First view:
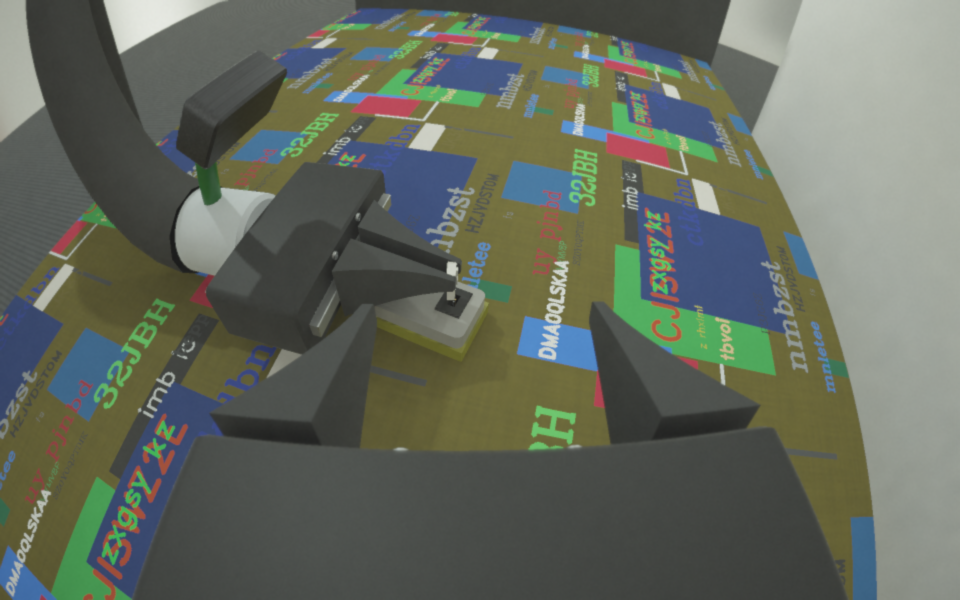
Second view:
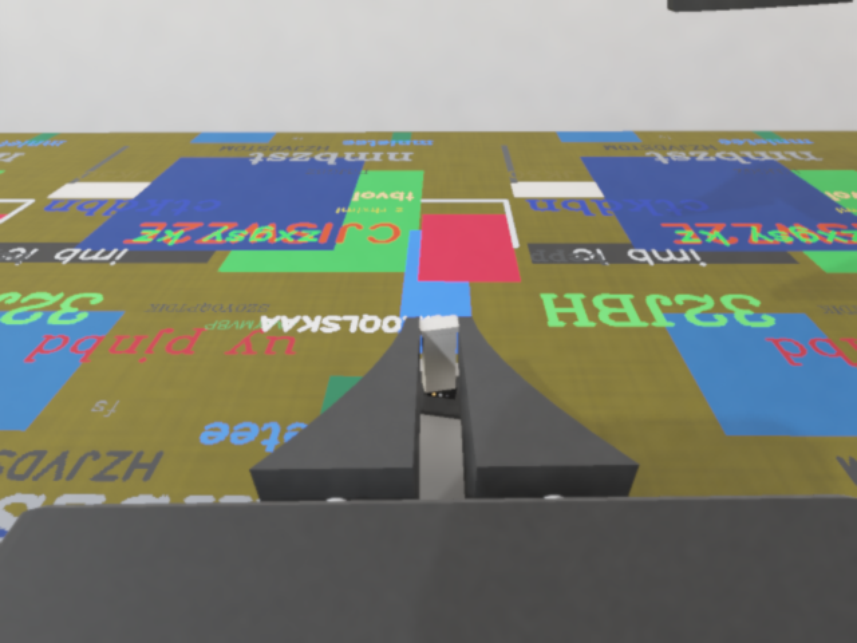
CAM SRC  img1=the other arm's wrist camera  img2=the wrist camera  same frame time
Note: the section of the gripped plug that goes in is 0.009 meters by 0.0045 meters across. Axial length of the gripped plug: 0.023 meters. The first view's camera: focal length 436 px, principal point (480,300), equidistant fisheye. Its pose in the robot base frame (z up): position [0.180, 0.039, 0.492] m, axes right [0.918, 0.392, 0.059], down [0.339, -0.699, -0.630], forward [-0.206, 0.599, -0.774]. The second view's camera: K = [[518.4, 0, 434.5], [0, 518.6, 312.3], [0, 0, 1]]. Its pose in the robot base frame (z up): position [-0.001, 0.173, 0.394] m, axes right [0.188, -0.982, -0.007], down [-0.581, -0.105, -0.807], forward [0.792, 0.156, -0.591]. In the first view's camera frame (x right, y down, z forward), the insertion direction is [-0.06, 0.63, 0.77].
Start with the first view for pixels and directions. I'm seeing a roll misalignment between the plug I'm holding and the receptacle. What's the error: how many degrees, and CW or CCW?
22° CCW
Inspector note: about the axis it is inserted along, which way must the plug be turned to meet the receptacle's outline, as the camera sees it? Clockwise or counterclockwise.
clockwise
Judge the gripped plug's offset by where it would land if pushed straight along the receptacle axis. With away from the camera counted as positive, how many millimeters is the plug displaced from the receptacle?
1 mm
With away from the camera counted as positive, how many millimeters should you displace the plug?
-1 mm
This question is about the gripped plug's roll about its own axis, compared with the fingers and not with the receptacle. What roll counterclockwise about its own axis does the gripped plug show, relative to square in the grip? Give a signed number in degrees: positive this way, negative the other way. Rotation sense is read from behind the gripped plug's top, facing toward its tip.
11
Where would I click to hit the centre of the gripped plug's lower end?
(451,294)
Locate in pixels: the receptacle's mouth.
(453,300)
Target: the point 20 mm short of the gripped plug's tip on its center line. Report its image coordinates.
(451,272)
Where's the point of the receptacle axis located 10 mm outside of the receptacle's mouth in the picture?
(454,289)
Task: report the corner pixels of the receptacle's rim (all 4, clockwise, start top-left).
(453,293), (460,296), (454,307), (446,304)
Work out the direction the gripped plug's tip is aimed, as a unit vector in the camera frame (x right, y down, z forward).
[-0.06, 0.63, 0.77]
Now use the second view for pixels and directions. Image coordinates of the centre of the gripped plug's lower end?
(438,385)
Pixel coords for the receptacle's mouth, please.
(440,391)
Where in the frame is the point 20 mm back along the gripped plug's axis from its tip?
(438,332)
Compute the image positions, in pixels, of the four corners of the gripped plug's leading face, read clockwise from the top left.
(422,382), (452,378), (455,388), (425,393)
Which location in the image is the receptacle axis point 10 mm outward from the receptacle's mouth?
(440,366)
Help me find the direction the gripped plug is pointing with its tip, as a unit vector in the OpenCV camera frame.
[0.01, 0.81, 0.59]
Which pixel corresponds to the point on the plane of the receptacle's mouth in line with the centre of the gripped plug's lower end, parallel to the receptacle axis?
(438,395)
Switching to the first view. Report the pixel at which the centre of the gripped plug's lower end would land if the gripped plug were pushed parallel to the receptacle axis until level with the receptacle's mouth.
(451,298)
